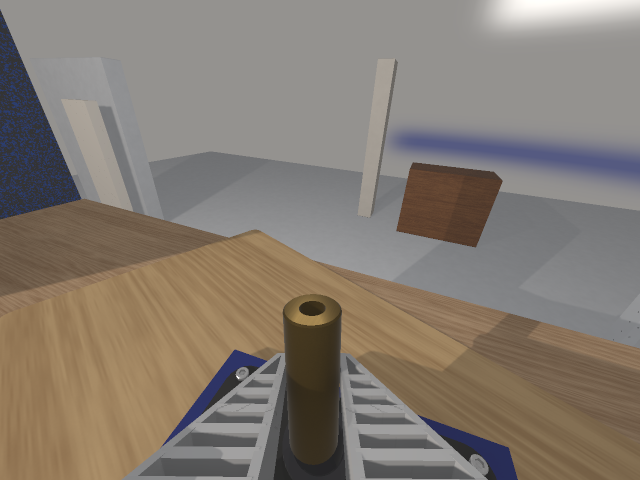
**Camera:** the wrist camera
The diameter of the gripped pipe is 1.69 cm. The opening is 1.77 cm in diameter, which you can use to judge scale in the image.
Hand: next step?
Swing the gripped pipe's top 4° right and 11° towards the camera, pivoting on its tip. Move the gripped pipe 2 mm right. Then slide it straight in.
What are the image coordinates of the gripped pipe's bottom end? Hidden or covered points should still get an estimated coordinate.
[313, 436]
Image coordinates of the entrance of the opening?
[318, 441]
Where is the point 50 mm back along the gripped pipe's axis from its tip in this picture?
[312, 311]
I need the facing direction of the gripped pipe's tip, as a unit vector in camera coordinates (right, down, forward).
[0.00, 0.96, 0.30]
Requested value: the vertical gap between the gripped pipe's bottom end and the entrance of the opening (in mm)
3 mm
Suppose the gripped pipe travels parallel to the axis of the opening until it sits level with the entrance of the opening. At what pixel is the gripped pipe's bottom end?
[313, 441]
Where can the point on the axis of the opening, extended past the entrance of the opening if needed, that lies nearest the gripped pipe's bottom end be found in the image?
[319, 436]
